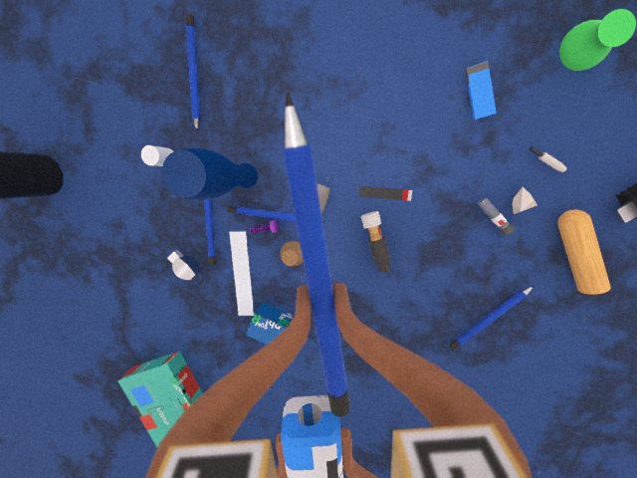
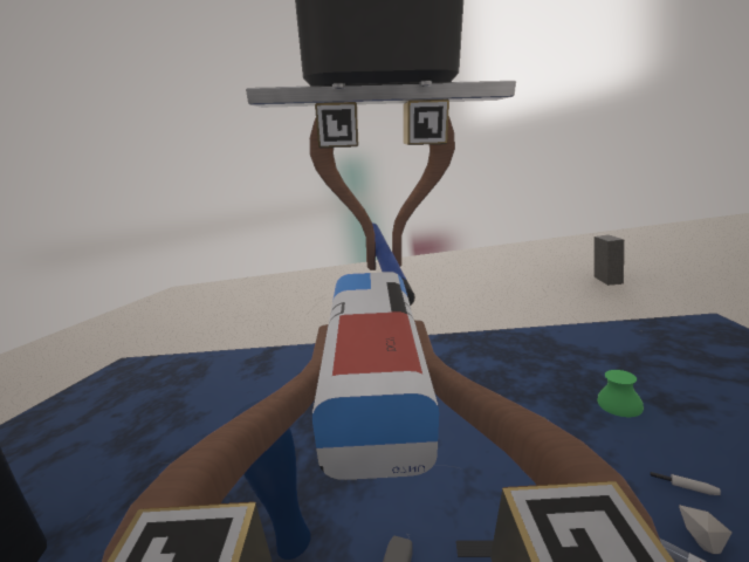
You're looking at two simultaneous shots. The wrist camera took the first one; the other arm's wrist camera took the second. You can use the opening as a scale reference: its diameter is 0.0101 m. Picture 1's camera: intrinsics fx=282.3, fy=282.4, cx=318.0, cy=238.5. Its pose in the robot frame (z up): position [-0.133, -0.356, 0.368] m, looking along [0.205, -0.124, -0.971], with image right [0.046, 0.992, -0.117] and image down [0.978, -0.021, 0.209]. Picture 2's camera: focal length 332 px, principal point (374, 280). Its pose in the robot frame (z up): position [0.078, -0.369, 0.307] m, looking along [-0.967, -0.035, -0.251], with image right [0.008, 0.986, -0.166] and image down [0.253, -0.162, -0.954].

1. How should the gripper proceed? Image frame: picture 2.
Swing the grasped pen's rear end 5 degrees right, pivoting on its leading end. Shift the grasped pen 12.9 mm left and 2.3 mm to the near side. Then push it straight in.
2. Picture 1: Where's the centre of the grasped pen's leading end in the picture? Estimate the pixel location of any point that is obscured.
(340, 408)
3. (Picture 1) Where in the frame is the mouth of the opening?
(309, 414)
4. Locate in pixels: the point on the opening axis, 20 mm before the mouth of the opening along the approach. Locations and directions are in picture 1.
(305, 377)
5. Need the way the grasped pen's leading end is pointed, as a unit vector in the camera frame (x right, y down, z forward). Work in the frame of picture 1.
[0.15, 0.93, 0.35]
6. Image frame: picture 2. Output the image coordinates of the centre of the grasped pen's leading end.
(404, 299)
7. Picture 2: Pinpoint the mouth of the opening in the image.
(369, 300)
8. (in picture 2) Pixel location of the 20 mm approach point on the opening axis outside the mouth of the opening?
(368, 278)
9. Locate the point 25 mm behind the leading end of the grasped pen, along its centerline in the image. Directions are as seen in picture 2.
(393, 274)
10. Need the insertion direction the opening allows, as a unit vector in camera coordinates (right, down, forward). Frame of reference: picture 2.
[0.03, 0.40, -0.92]
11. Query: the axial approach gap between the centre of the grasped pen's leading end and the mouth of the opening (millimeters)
0.9
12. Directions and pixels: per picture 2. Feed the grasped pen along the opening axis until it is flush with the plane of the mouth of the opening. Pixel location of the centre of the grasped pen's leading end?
(404, 300)
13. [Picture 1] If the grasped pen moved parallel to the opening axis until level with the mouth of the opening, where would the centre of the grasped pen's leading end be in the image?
(340, 410)
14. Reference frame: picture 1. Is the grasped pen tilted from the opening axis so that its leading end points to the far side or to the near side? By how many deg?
0 degrees
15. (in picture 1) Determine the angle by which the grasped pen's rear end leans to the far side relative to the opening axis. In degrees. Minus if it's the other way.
0
